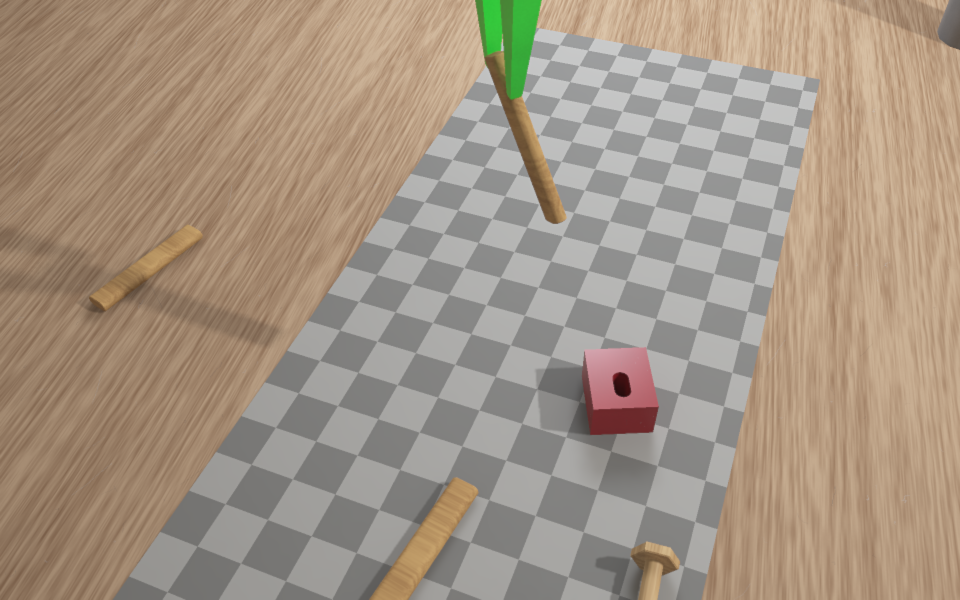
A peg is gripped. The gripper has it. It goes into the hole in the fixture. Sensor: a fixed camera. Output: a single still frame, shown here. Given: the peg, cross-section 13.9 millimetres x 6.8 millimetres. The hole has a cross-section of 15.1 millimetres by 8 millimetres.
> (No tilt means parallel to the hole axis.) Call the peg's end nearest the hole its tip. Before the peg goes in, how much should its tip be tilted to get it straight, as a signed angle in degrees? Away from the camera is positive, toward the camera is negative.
+21°

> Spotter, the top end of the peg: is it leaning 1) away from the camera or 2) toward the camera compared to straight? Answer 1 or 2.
1

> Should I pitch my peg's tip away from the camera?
Yes.

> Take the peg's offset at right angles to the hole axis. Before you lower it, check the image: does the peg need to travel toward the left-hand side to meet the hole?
No

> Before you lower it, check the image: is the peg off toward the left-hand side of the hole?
Yes

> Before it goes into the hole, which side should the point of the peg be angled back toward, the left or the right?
It should be angled back toward the left.

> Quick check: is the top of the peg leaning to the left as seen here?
Yes.

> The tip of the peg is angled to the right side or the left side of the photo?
It is angled to the right side.

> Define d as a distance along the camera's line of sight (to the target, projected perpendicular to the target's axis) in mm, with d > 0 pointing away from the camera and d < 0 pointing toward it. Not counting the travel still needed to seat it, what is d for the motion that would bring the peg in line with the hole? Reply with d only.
-14.4

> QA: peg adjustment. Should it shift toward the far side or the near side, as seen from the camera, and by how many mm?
Near side, 14.4 mm
